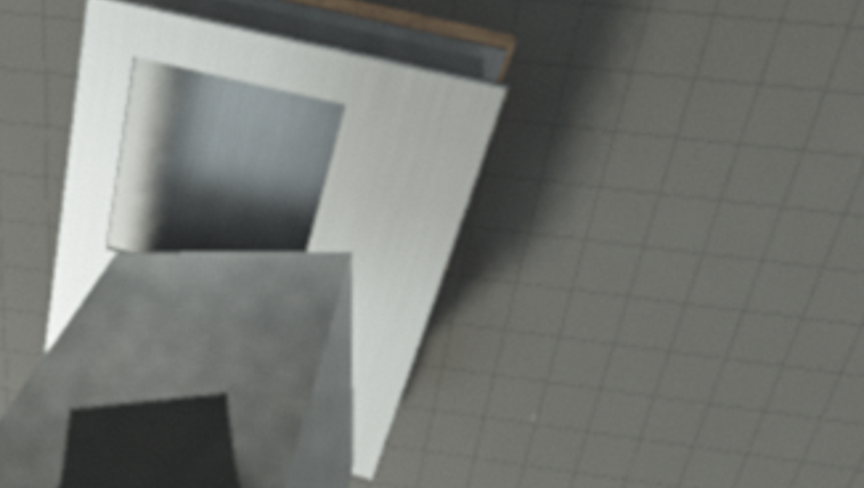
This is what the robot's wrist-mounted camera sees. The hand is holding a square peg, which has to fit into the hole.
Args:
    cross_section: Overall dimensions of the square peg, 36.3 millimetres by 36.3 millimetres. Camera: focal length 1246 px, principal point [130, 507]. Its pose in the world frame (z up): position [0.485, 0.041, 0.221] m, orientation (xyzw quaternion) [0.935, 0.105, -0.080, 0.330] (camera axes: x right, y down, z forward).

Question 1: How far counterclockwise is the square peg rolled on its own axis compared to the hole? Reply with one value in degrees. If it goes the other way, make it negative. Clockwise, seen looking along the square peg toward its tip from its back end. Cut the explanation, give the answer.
15
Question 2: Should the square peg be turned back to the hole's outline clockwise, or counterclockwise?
clockwise
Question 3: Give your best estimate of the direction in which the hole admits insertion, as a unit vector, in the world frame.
[0.00, 0.00, -1.00]
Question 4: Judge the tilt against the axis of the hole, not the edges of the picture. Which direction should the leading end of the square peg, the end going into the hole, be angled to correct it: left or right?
left
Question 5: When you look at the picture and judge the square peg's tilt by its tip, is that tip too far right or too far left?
The tip is too far right.
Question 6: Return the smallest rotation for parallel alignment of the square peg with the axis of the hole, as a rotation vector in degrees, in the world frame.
[3, 2, 0]
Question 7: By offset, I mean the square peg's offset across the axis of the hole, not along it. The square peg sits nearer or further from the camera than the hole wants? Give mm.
Further, 10.2 mm.
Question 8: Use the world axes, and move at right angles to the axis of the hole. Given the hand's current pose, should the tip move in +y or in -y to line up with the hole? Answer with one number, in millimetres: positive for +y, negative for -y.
11.6
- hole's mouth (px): [218, 181]
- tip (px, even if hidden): [238, 358]
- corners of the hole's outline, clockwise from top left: [133, 56], [346, 104], [295, 295], [105, 249]
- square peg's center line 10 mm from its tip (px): [226, 387]
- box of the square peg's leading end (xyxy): [123, 255, 348, 456]
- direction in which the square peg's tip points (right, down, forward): [0.25, -0.54, 0.80]
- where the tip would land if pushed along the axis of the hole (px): [269, 255]
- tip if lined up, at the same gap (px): [178, 277]
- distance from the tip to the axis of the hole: 16.5 mm
